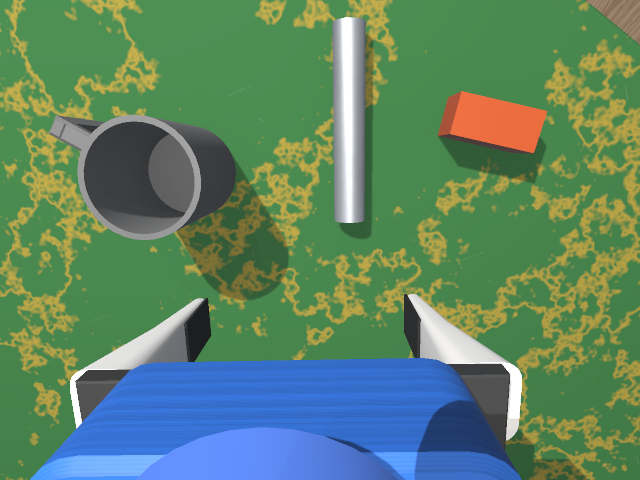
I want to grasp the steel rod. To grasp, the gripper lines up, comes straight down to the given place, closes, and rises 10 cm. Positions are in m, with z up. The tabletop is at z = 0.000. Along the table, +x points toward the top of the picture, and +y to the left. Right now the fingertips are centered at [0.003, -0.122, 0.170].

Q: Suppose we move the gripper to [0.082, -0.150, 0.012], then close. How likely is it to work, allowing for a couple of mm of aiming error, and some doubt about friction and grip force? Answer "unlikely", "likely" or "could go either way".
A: likely

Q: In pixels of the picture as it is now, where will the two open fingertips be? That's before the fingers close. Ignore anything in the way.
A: [303, 128] and [408, 125]
